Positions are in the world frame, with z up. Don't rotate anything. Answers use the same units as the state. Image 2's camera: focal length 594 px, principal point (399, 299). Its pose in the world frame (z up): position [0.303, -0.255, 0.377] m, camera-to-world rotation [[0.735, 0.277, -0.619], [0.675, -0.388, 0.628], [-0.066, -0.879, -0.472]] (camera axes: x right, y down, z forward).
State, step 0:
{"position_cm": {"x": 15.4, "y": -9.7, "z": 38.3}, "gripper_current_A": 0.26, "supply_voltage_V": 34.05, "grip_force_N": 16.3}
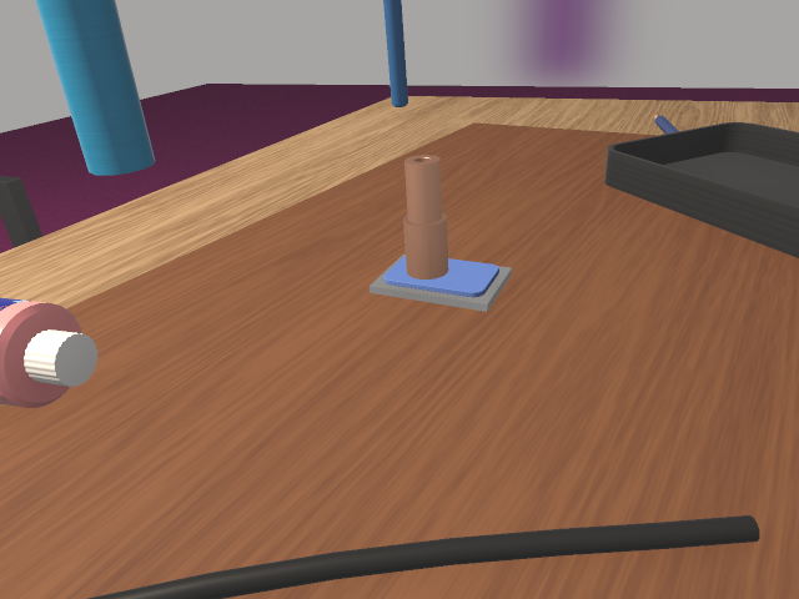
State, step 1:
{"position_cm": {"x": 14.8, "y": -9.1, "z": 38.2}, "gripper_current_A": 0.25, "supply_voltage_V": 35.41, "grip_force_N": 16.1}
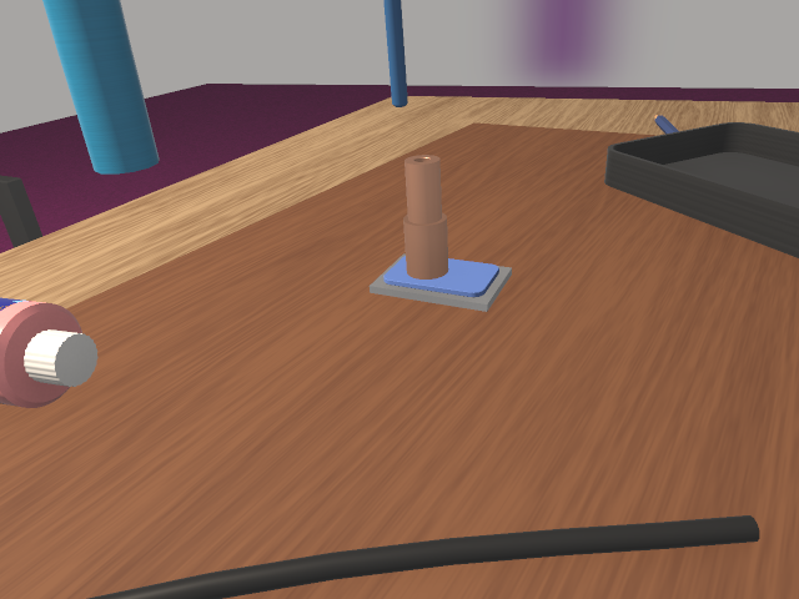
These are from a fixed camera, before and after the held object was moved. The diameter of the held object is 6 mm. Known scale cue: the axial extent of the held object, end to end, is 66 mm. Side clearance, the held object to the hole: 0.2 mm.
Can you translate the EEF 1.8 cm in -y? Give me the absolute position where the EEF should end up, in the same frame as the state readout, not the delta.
{"x": 14.8, "y": -10.9, "z": 38.2}
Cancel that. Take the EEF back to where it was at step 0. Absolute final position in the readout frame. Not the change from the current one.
{"x": 15.4, "y": -9.7, "z": 38.3}
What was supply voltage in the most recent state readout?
35.41 V
